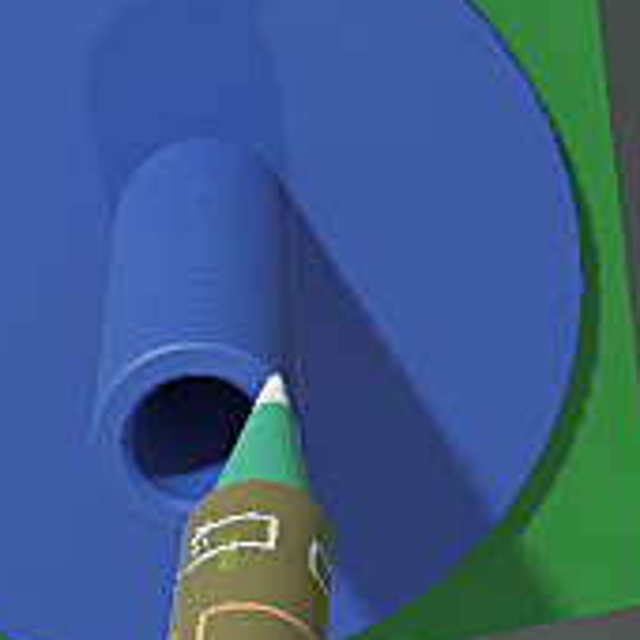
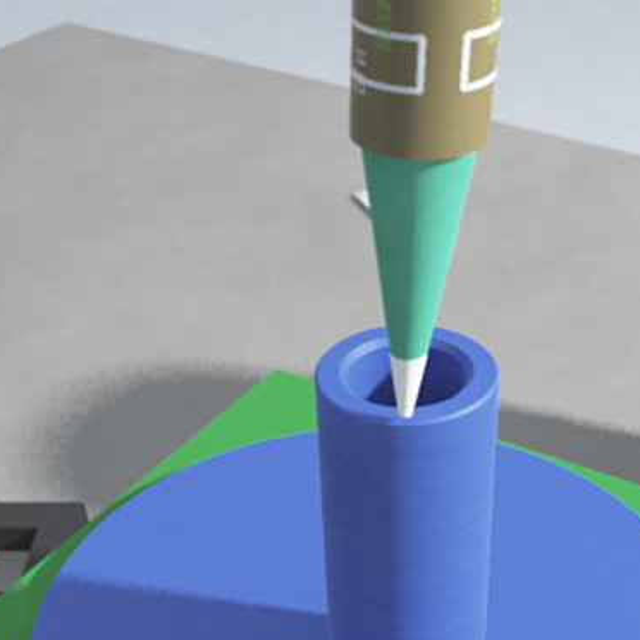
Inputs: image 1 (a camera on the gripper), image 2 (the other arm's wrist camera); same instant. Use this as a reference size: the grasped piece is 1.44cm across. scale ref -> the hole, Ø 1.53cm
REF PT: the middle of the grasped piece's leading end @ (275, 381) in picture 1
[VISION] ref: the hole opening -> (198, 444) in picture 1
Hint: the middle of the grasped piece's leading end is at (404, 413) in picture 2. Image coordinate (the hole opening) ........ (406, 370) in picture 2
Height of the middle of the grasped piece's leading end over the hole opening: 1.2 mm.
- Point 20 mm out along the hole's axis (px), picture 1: (195, 540)
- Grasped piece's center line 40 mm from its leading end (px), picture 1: (254, 582)
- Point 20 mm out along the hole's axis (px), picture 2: (405, 224)
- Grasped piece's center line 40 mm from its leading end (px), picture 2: (422, 72)
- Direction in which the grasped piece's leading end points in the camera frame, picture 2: [0.00, 0.80, 0.60]
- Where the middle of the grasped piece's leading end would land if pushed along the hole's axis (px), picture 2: (404, 422)
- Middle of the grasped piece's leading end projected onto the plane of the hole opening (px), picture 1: (275, 376)

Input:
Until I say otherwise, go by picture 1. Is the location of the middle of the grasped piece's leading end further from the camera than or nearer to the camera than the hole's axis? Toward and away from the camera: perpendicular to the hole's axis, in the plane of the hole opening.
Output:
Nearer

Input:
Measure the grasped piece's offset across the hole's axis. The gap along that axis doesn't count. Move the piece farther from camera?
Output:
Yes

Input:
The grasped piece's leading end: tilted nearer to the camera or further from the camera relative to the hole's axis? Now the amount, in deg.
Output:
0 degrees

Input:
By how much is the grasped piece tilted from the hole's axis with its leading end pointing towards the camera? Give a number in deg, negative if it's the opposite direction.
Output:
0

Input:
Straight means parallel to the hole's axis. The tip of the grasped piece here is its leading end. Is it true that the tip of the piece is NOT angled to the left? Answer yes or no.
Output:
yes

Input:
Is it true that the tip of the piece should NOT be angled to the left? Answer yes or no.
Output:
no

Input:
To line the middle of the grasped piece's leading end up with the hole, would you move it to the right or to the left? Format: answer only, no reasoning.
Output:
Left
